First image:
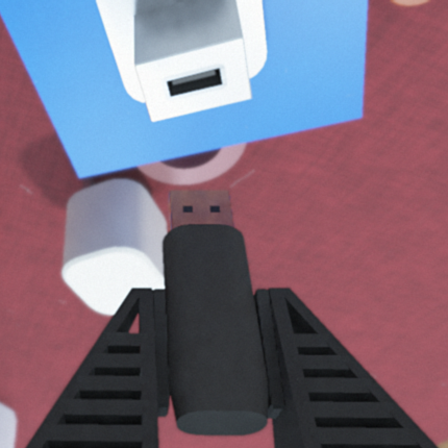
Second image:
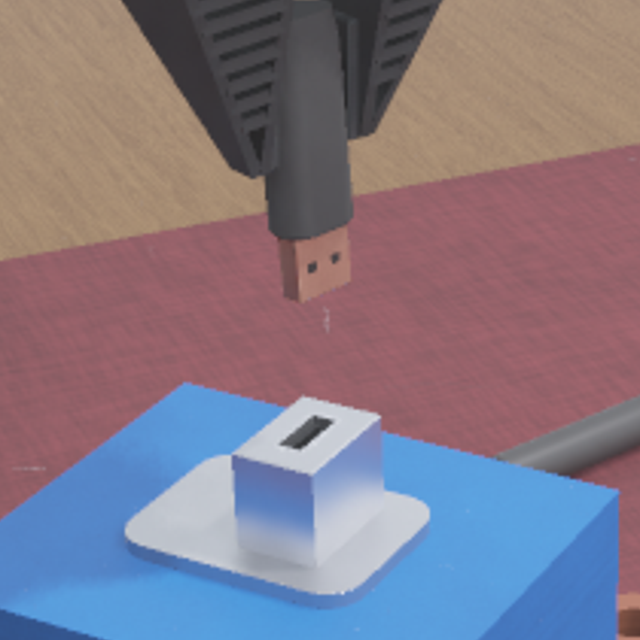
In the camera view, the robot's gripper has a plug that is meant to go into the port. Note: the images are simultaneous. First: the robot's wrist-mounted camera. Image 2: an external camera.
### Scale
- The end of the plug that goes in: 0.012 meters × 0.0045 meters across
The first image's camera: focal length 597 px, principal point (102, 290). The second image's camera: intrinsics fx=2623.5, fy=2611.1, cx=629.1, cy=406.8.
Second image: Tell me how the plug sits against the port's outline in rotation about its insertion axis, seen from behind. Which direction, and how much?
Clockwise, 16 degrees
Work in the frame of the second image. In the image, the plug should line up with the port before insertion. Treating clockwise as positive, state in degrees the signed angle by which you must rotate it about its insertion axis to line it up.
-16°
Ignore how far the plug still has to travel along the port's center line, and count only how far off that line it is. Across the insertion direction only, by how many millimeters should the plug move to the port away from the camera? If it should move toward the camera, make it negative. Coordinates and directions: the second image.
+4.3 mm
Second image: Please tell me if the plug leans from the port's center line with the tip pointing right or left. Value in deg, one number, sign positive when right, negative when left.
2
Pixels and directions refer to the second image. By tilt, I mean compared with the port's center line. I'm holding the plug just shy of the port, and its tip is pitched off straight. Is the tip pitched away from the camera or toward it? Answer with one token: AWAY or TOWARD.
TOWARD
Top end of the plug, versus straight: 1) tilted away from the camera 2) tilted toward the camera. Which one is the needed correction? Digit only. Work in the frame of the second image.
2
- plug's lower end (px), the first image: (198, 197)
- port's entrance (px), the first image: (194, 82)
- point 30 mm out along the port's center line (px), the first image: (204, 178)
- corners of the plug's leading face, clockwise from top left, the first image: (169, 189), (229, 189), (226, 205), (167, 205)
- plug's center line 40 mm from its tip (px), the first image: (215, 367)
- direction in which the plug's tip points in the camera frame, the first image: [0.03, -0.79, 0.61]
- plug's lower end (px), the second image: (317, 290)
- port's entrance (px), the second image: (307, 432)
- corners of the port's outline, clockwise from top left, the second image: (277, 445), (313, 415), (336, 421), (300, 450)
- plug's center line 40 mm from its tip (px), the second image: (297, 67)
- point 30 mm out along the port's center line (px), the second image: (299, 281)
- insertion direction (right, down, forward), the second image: [-0.02, 0.88, 0.48]
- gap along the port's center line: 30.2 mm
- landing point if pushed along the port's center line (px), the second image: (324, 443)
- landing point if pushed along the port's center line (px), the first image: (189, 101)
